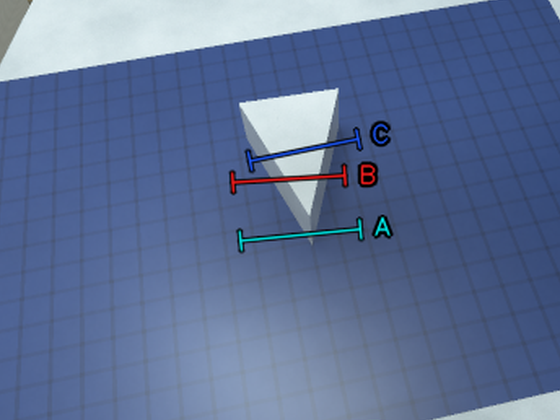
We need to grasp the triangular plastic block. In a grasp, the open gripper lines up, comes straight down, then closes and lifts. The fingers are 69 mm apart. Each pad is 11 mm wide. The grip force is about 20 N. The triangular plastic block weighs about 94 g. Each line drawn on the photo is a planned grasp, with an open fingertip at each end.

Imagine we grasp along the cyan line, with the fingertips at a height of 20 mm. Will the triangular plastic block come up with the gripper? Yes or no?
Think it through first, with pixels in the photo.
Open fingertips: [240, 240] and [360, 229]
Way in: clear.
The fingers overlap it by 19 mm from their tips.
Width at the pads: 1 mm
Once gripped, the pads press on it about 20° from head-on.
Weight: about 94 g
Center of mass: [297, 151], 55 mm horizontally from the middle of where it's gripped
The pads can hold that.
Answer: Yes
